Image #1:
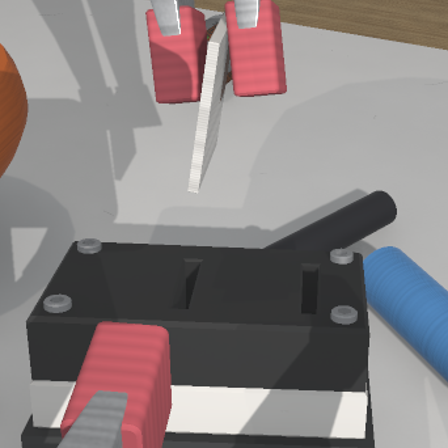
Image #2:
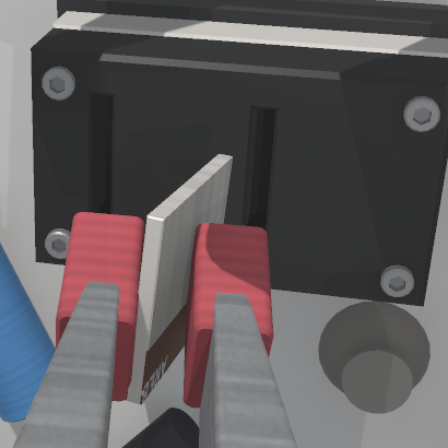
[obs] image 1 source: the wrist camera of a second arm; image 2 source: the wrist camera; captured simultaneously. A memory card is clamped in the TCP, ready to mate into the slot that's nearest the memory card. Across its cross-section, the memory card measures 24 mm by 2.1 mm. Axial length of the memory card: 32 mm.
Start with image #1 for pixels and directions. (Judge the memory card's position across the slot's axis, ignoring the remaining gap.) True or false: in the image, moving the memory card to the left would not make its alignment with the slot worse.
True
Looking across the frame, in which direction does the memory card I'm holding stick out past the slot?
To the right.
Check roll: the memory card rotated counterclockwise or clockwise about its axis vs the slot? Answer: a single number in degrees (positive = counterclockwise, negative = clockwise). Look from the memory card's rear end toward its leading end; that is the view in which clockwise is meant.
-3.0
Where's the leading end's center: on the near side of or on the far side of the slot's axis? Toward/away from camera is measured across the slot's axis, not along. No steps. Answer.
Near side
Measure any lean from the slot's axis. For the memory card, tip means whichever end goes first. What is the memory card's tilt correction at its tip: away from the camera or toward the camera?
The tip needs 8.4° toward the camera.
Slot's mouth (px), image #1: (186, 282)
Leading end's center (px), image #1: (202, 167)
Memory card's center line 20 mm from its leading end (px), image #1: (215, 80)
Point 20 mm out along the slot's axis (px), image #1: (184, 201)
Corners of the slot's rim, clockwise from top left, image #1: (185, 259), (201, 260), (187, 307), (170, 307)
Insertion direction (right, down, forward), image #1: [-0.05, 0.90, 0.44]
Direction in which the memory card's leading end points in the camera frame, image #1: [-0.20, 0.82, 0.54]
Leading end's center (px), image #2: (215, 232)
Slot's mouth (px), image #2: (259, 178)
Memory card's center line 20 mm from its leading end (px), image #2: (174, 278)
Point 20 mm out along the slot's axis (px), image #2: (249, 227)
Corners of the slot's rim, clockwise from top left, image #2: (253, 108), (275, 110), (264, 244), (243, 242)
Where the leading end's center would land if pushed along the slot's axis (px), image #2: (235, 160)
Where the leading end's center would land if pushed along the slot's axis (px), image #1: (204, 289)
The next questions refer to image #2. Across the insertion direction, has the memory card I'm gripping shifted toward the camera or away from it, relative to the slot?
It has shifted toward the camera.
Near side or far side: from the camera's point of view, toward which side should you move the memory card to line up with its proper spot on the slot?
Far side
